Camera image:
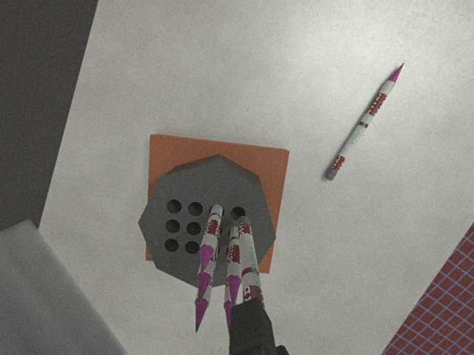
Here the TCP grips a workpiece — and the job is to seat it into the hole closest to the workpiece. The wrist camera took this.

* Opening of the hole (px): (238, 213)
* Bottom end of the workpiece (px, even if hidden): (243, 220)
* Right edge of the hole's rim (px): (245, 213)
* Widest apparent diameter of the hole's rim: 15 px
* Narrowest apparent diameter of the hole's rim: 14 px
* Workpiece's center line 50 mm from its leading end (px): (249, 271)
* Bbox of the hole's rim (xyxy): [230, 206, 245, 220]
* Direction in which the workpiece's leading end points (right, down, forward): [-0.03, -0.26, 0.96]
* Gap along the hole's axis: 15.7 mm
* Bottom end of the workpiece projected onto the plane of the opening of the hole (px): (243, 211)
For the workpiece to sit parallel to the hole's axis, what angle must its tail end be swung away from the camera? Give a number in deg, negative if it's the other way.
-2
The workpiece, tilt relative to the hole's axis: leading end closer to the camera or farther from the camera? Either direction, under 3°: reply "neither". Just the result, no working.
neither
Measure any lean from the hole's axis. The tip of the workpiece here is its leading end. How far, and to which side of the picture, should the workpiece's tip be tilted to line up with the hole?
2° to the right
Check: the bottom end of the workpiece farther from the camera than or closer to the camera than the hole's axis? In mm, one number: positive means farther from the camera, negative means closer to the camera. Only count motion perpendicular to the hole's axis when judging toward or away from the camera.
-1.7
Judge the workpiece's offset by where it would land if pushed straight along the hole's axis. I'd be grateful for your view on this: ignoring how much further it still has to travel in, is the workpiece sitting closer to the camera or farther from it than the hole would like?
closer
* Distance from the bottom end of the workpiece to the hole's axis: 3.9 mm
